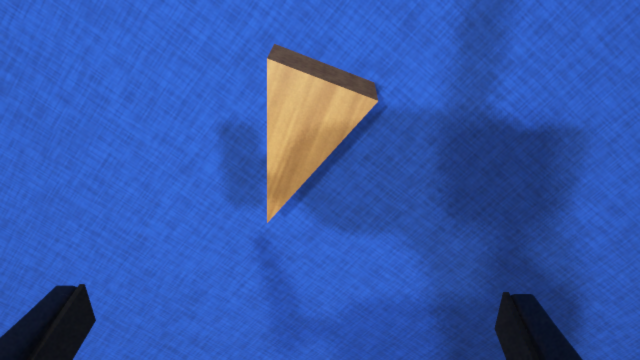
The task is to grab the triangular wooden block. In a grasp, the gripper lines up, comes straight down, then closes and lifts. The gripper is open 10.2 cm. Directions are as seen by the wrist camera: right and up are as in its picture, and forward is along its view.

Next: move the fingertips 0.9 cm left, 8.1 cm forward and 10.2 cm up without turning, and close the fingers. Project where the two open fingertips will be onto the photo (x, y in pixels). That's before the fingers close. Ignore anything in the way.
(162, 10) and (405, 10)

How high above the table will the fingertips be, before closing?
1.0 cm

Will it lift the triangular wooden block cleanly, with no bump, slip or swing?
No.

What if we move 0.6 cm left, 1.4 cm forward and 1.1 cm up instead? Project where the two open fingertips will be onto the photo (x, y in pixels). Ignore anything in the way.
(92, 250) and (457, 256)

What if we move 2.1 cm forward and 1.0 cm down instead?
(124, 317) and (471, 324)

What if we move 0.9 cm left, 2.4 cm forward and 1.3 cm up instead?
(98, 240) and (437, 245)

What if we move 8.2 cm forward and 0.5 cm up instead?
(182, 242) and (425, 246)
